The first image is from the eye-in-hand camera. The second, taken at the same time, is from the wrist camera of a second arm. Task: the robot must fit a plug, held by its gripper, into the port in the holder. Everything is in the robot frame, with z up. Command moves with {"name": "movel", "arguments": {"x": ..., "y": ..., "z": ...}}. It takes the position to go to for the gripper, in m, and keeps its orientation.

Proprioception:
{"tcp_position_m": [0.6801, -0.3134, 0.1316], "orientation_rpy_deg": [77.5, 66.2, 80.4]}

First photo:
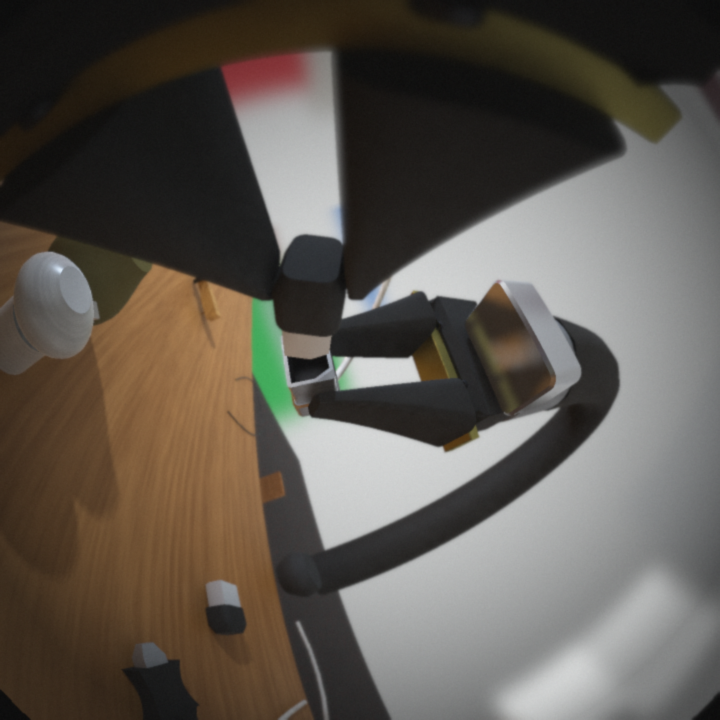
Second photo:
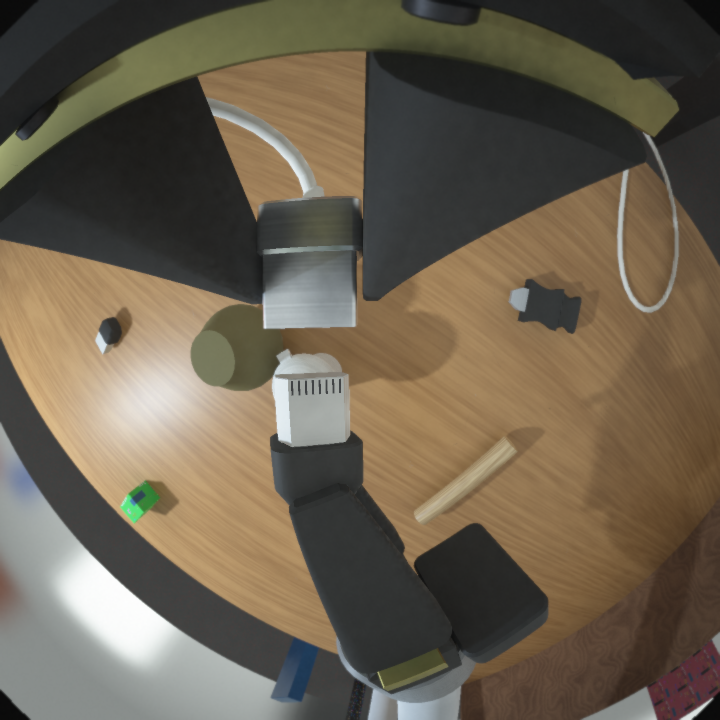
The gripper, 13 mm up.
{"name": "movel", "arguments": {"x": 0.6801, "y": -0.3134, "z": 0.1446}}
